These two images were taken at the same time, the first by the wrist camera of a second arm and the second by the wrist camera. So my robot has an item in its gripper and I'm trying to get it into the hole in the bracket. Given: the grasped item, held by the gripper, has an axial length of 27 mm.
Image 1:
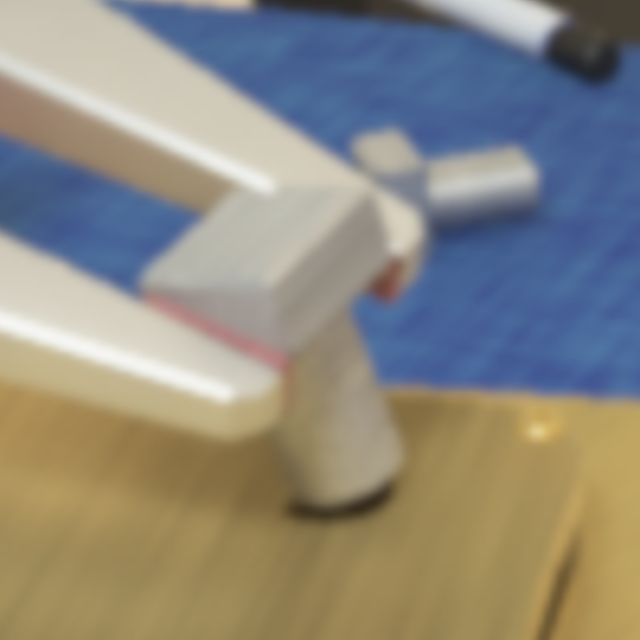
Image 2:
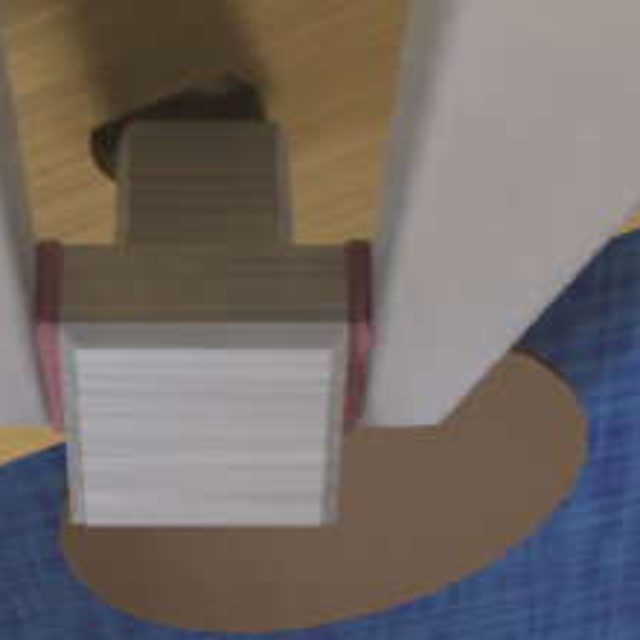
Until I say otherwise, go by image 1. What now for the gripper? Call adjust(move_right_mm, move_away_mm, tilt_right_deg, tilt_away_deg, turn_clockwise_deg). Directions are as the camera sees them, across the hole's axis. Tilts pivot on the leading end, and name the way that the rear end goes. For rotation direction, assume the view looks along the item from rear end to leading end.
adjust(-1.6, -0.6, 16, 1, -22)
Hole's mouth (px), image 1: (331, 490)
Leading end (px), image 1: (347, 472)
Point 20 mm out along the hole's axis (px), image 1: (320, 299)
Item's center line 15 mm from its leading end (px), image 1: (294, 340)
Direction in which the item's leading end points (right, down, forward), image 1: [0.38, 0.76, 0.52]
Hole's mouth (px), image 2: (178, 133)
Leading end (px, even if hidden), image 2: (203, 157)
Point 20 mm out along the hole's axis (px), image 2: (234, 377)
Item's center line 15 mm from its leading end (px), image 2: (203, 305)
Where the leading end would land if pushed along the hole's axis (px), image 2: (199, 139)
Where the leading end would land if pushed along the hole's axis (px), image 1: (348, 486)
